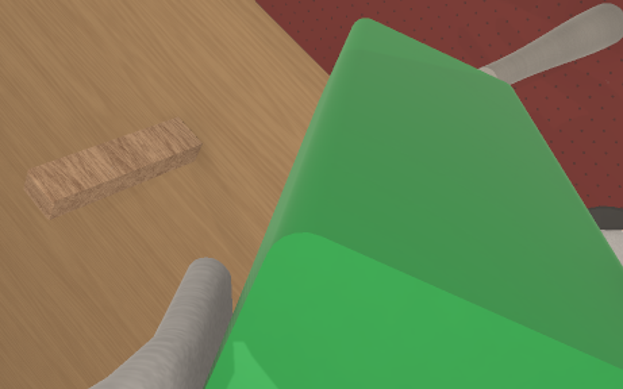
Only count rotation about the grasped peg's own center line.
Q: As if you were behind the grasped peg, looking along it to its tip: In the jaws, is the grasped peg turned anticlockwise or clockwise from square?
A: clockwise
